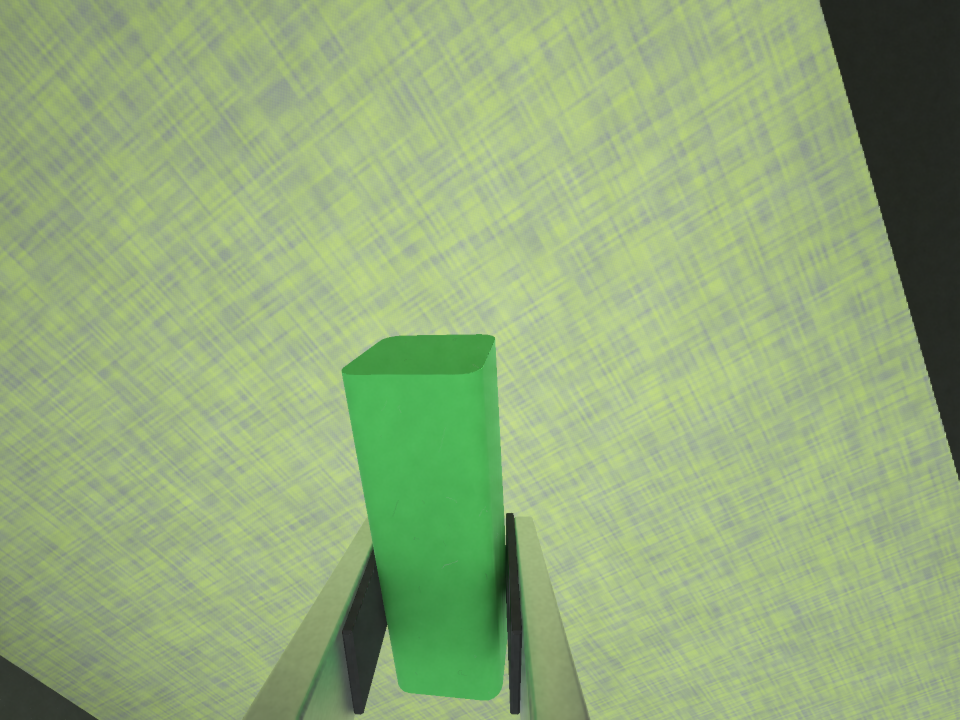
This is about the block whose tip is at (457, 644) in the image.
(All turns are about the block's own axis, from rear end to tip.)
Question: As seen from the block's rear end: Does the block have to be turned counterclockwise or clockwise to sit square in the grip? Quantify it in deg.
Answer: Counterclockwise, 7°
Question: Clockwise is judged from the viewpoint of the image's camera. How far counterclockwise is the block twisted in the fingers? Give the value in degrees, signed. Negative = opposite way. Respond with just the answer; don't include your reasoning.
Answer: -7
